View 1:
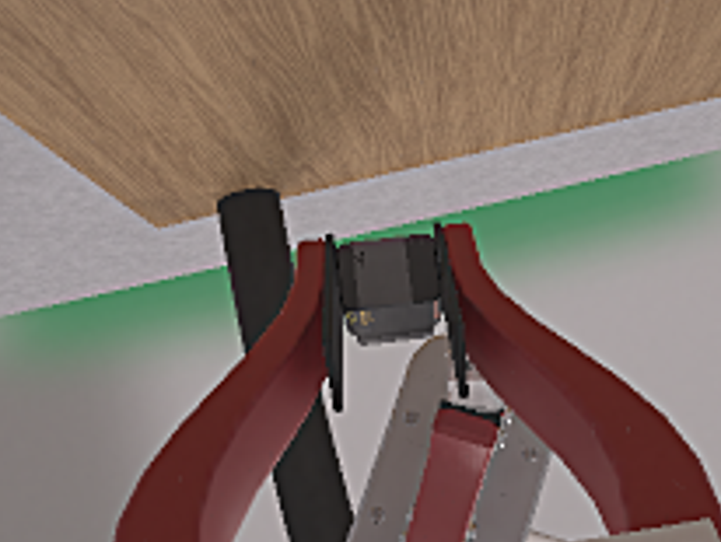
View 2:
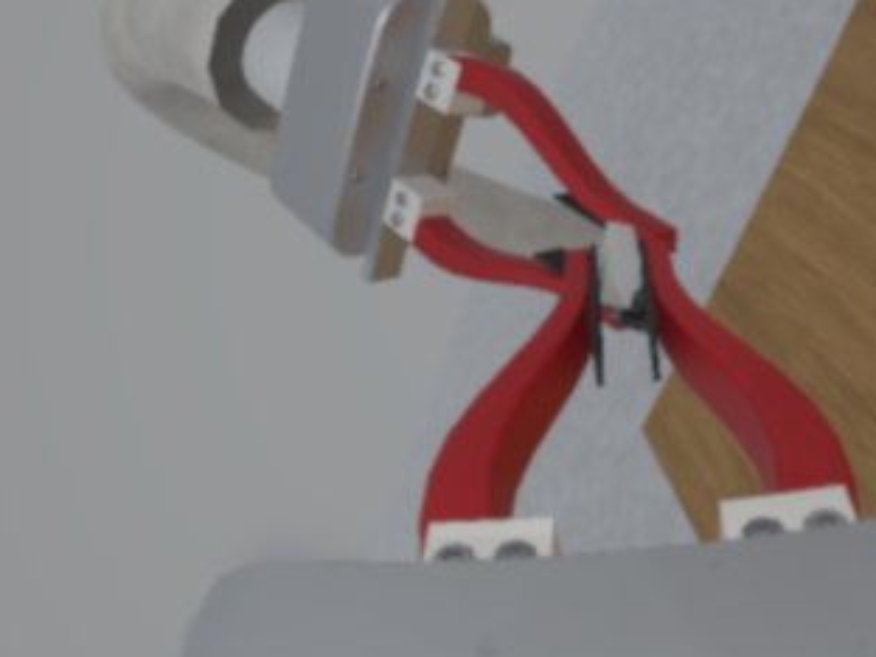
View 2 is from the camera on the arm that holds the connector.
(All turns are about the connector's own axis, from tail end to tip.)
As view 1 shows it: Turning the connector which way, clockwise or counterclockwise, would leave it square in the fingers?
Clockwise
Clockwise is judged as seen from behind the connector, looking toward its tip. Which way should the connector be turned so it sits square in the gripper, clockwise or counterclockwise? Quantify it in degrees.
Counterclockwise, 19.2°
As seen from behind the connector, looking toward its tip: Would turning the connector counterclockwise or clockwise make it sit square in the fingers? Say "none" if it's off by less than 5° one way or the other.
Counterclockwise
